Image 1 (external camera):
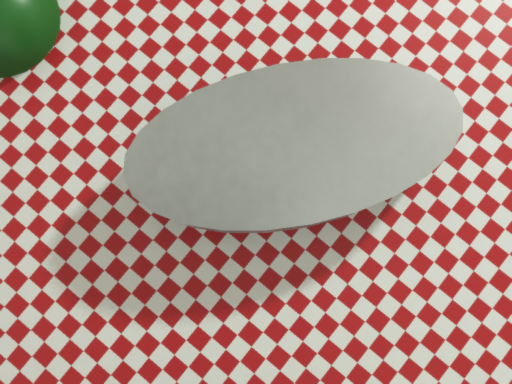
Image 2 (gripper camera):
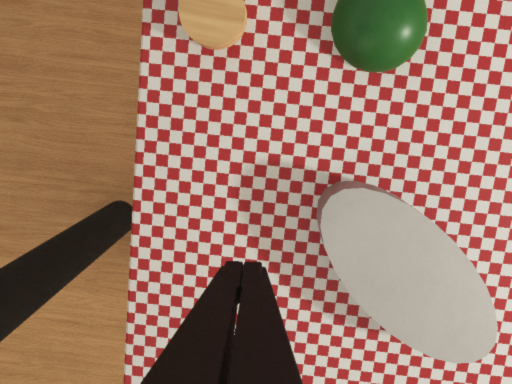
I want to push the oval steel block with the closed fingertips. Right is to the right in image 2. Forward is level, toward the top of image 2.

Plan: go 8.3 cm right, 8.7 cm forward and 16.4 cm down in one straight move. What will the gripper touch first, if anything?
Nothing
